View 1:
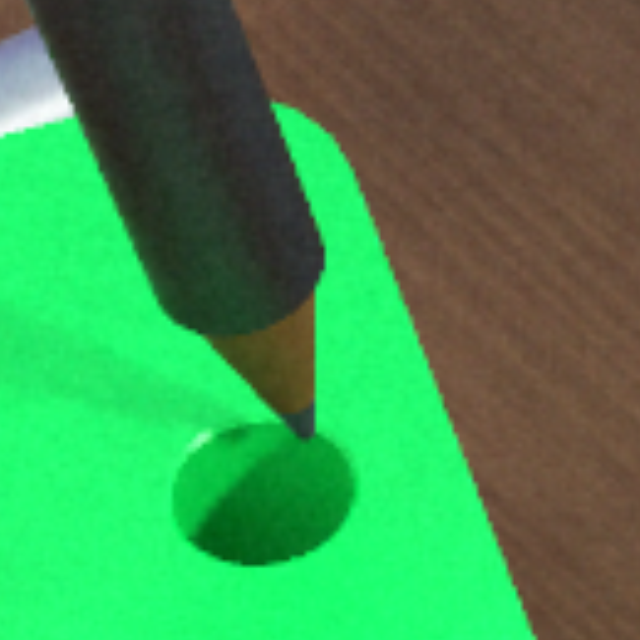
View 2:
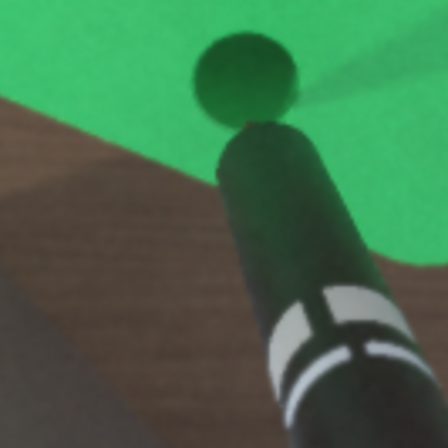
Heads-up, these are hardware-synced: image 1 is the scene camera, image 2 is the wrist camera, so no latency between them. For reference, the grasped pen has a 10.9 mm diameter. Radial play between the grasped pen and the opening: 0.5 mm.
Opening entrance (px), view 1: (262, 489)
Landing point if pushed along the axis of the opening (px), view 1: (309, 449)
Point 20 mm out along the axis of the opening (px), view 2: (250, 155)
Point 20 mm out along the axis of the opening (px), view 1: (223, 291)
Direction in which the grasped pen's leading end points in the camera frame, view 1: [0.08, 0.58, 0.81]

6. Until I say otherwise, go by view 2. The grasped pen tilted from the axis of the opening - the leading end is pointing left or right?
Left
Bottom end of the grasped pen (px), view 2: (250, 124)
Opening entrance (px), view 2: (247, 83)
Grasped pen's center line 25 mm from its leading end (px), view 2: (279, 199)

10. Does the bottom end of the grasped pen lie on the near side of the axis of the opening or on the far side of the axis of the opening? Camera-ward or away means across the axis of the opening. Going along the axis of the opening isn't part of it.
Far side
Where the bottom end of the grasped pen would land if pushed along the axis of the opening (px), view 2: (249, 118)
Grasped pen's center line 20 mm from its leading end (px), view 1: (226, 236)
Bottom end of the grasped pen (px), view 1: (306, 434)

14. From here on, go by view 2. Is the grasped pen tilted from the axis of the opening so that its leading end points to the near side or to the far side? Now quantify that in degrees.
Far side, 5.4°

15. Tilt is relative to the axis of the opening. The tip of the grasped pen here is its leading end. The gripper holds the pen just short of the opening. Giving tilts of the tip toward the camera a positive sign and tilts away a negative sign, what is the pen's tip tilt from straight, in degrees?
-5.4°

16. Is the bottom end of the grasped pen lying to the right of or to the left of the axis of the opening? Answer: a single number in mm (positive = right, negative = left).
0.1
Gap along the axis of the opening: 1.6 mm
